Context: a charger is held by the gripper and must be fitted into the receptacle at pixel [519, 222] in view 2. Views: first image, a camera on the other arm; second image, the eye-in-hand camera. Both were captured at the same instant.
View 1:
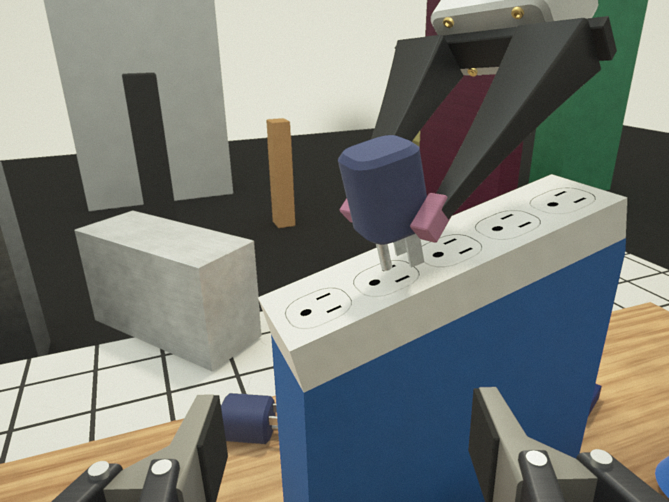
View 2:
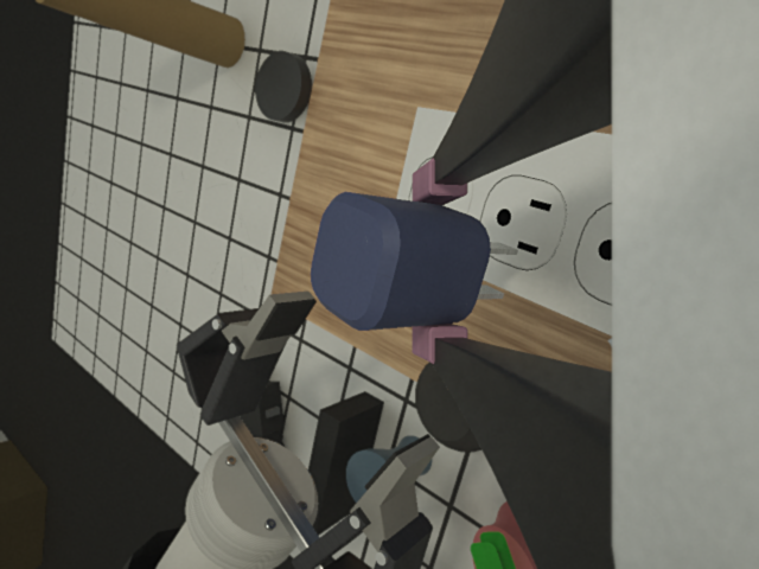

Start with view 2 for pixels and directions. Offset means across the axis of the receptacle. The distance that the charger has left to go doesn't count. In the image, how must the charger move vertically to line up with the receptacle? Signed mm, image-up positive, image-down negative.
+13 mm
